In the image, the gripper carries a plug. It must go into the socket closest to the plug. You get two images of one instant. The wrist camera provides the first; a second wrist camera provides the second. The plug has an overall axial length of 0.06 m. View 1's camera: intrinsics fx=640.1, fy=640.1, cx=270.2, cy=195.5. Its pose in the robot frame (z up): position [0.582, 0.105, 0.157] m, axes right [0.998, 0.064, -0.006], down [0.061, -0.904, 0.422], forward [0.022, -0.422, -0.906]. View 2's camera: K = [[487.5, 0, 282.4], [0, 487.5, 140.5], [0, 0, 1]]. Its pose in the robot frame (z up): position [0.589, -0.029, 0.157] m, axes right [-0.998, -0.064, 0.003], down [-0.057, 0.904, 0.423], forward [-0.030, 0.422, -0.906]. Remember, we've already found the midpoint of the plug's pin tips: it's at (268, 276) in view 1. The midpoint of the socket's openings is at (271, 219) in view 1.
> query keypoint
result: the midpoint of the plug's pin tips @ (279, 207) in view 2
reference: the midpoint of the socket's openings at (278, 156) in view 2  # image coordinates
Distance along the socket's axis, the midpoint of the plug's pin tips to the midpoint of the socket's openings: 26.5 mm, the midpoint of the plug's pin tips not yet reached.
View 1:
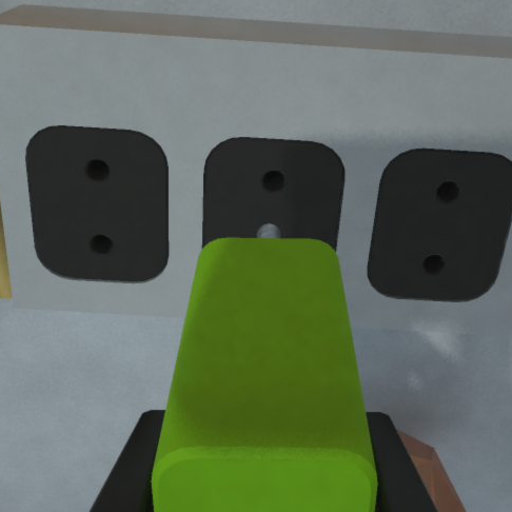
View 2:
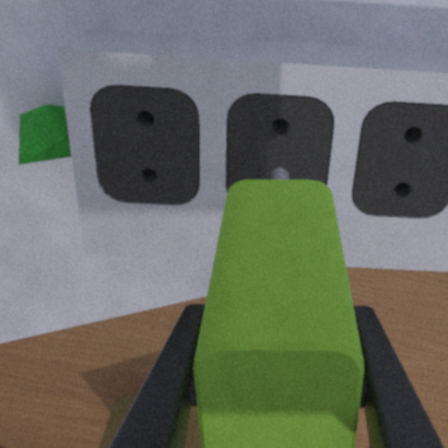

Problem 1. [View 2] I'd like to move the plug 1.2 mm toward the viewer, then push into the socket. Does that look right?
Not yet. Turn the plug 3° clockwise, as seen from its tail end. Then make that move, and guide it straight in.
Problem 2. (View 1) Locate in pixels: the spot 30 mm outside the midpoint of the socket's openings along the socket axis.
(270, 292)
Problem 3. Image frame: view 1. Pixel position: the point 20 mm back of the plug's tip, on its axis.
(267, 341)
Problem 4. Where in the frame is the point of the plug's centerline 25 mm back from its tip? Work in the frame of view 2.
(279, 273)
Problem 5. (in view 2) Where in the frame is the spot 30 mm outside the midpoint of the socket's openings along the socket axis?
(277, 211)
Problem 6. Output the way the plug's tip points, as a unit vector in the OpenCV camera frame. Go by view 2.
[0.00, -0.42, 0.91]
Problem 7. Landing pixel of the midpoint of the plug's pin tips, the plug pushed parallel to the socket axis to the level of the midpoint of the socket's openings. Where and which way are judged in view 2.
(279, 159)
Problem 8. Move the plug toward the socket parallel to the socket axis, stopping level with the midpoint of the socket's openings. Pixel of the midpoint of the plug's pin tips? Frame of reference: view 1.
(269, 214)
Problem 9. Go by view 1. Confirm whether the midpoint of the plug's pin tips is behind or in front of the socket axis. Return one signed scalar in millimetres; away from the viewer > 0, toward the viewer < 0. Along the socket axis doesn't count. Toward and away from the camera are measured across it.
-1.2
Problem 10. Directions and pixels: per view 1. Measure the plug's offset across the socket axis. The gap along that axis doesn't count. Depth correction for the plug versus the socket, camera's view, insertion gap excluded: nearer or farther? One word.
farther
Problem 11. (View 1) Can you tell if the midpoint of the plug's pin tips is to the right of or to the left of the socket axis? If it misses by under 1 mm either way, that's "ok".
ok
